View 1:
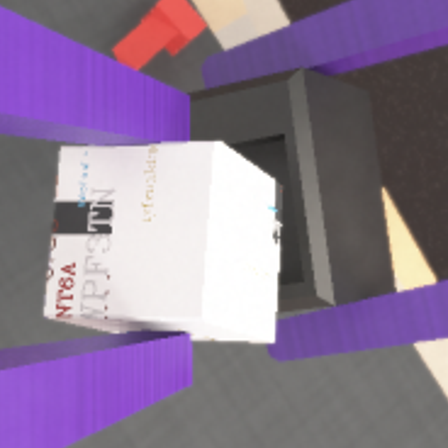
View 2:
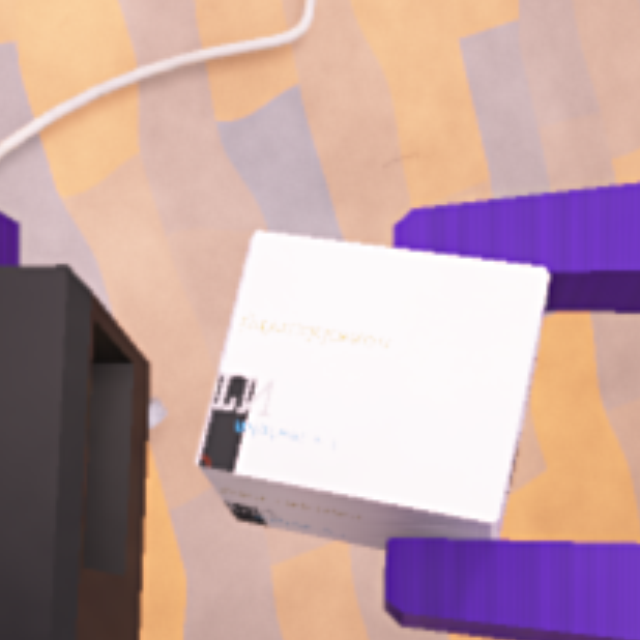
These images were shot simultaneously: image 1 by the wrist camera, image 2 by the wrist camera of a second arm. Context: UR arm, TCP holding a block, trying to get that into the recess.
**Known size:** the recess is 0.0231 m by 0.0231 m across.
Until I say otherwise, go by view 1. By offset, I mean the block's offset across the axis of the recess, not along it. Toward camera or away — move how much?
3 mm away from the camera.
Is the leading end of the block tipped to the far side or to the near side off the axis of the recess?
far side
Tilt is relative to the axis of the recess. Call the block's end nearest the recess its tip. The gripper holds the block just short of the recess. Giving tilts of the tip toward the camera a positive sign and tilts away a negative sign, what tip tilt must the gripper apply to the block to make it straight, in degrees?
+4.3°
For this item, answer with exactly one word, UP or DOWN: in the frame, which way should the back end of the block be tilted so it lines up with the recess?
DOWN
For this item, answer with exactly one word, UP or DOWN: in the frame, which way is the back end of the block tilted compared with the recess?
UP
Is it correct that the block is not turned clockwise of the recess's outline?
No
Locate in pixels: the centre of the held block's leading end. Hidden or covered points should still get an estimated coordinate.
(207, 263)
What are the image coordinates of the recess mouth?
(227, 218)
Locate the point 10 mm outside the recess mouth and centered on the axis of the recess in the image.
(197, 217)
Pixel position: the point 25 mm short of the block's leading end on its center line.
(130, 230)
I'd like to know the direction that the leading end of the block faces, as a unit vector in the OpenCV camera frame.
[0.37, 0.20, 0.90]
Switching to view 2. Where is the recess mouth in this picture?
(110, 456)
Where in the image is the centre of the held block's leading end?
(242, 384)
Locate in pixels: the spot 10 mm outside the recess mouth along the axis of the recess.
(210, 459)
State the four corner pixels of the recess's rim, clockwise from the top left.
(94, 318), (133, 364), (124, 576), (83, 567)
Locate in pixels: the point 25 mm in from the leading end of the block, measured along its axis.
(511, 429)
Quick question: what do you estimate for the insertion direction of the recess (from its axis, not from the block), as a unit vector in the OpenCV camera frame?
[-0.97, -0.03, 0.25]
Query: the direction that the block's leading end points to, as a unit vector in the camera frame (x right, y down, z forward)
[-0.92, -0.19, 0.35]
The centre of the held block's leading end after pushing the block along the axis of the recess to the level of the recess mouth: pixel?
(110, 383)
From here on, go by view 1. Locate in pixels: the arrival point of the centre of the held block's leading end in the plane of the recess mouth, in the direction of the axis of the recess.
(244, 261)
